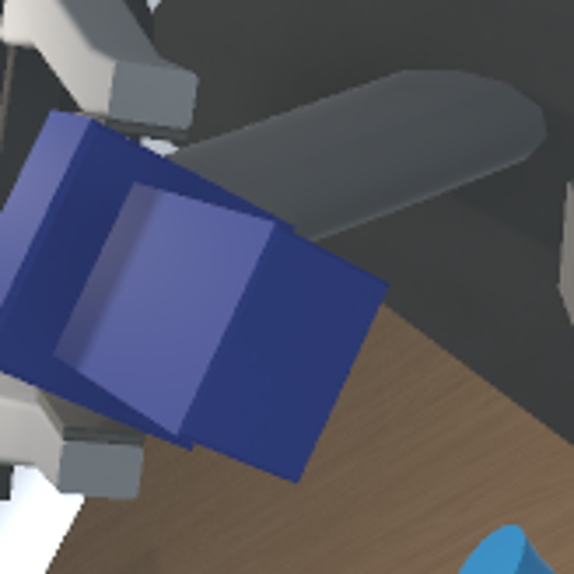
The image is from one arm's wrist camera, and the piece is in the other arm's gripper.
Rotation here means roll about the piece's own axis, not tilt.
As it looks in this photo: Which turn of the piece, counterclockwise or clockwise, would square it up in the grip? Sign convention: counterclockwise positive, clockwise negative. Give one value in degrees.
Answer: 19.0
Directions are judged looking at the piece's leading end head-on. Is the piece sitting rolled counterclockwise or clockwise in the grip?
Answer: Clockwise
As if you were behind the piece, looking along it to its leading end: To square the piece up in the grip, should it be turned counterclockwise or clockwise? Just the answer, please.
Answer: Clockwise
